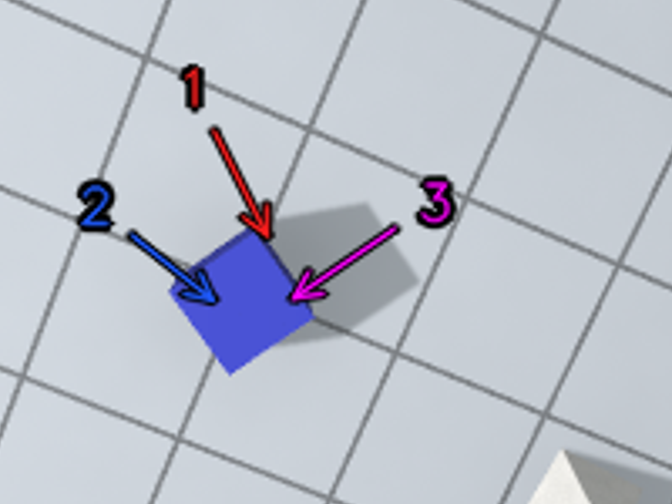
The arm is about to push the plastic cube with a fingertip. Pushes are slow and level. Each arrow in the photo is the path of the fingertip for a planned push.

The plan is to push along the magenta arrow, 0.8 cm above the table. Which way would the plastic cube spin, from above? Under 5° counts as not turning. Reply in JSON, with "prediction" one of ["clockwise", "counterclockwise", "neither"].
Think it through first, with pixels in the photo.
The push goes from (394, 228) to (294, 297).
In the photo, it goes mostly left.
The center of mass is at (242, 296).
The push's line passes below the center of mass.
Pushing left, below the center of mass, turns it clockwise.
Answer: {"prediction": "clockwise"}
